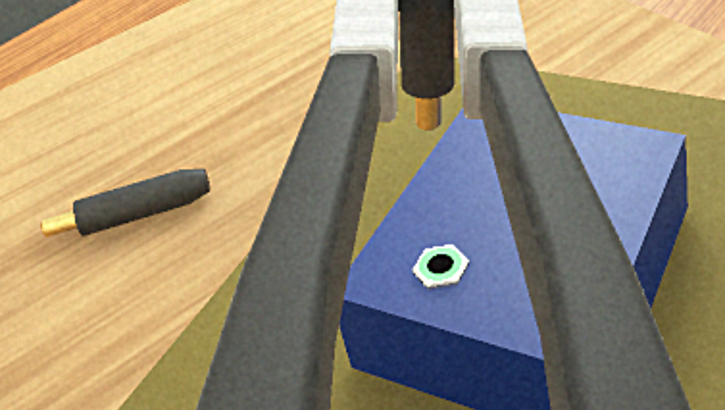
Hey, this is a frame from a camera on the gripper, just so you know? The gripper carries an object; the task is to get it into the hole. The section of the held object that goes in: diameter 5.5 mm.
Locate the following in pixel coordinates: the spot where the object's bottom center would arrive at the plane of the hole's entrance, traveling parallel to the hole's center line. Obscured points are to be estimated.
(452, 245)
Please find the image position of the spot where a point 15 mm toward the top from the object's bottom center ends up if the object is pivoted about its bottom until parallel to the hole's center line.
(417, 69)
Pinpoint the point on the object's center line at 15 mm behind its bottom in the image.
(427, 67)
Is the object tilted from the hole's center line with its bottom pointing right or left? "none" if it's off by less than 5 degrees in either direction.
left
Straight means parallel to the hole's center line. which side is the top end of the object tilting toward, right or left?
right
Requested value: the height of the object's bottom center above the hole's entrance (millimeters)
36.0
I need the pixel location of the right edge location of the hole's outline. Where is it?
(453, 260)
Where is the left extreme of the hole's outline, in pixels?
(427, 267)
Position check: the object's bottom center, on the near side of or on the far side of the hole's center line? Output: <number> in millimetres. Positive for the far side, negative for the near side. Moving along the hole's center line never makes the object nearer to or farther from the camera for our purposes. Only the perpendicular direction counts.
4.9
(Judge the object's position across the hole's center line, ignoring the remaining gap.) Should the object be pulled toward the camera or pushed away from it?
pulled
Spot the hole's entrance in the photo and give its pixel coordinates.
(440, 264)
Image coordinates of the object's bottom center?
(428, 125)
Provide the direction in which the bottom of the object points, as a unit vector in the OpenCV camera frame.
[0.00, 0.89, 0.46]
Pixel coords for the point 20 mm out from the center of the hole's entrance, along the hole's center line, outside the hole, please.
(426, 199)
